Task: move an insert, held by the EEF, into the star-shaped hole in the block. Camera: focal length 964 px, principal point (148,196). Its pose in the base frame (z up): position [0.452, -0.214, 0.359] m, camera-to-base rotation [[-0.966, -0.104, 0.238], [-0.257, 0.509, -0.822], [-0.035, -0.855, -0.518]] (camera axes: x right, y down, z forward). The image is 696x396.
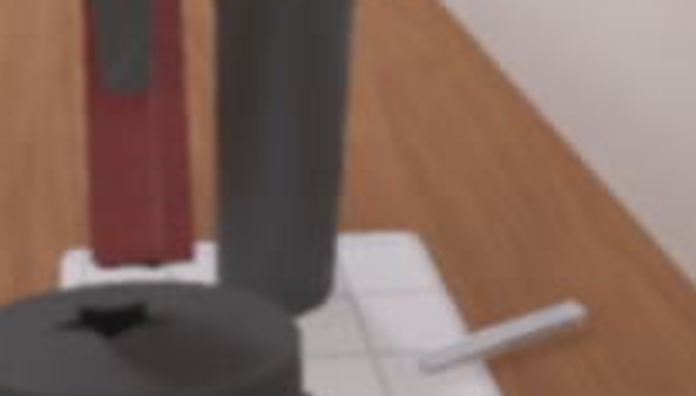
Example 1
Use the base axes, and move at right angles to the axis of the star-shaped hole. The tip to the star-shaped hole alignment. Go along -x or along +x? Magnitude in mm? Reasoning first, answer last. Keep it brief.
Move right ≈ -5.8 mm, along [-0.95, -0.32, 0.01]
Move to the far side ≈ 0.2 mm, along [0.30, -0.89, -0.34]
x: -5.8 × -0.95 + 0.2 × 0.3 = 5.6 mm
Final answer: +x, 5.6 mm
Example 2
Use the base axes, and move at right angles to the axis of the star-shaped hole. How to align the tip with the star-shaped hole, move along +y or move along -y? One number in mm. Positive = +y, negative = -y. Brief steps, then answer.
Move right ≈ -5.8 mm, along [-0.95, -0.32, 0.01]
Move to the far side ≈ 0.2 mm, along [0.30, -0.89, -0.34]
y: -5.8 × -0.32 + 0.2 × -0.89 = 1.7 mm
Final answer: 1.7
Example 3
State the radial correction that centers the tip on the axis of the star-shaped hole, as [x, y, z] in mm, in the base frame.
[5.6, 1.7, -0.1]
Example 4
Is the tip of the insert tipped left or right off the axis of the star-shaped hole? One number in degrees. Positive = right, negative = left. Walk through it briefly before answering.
Tip at (139,265)
30 mm back along its center line: (132,112)
If it were straight, that would be at (129,107)
The difference has a component of 4.4 px right
At about 5.28 px/mm, that's 4.4 / 5.28 = 0.8 mm
Its tail end leans asin(0.8 / 30) = 2° that way, so its tip points left
Final answer: -2
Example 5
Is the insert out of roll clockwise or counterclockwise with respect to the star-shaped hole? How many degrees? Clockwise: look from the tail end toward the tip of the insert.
counterclockwise, 16°
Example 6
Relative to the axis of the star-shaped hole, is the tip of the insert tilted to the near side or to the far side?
near side
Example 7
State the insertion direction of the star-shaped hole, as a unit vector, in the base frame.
[-0.11, 0.32, -0.94]
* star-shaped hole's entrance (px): (111,318)
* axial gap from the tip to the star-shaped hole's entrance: 10.2 mm
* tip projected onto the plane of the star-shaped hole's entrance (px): (142,317)
